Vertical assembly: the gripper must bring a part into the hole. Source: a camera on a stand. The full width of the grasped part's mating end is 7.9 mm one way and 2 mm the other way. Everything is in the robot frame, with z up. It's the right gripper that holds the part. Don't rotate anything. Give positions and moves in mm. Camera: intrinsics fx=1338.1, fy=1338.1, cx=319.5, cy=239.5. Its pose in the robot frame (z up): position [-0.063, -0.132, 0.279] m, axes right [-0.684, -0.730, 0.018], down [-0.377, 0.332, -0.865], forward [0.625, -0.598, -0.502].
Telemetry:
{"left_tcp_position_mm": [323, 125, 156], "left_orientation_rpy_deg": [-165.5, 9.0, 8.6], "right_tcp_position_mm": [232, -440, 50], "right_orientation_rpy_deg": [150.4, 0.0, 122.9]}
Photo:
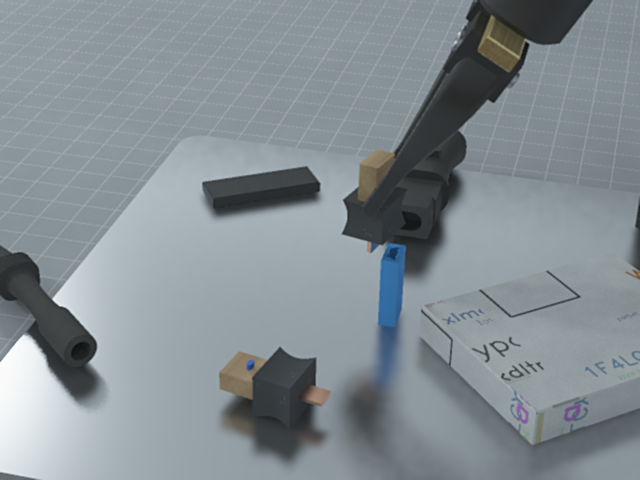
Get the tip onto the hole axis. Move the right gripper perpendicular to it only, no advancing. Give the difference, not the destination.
[-6, -4, 0]
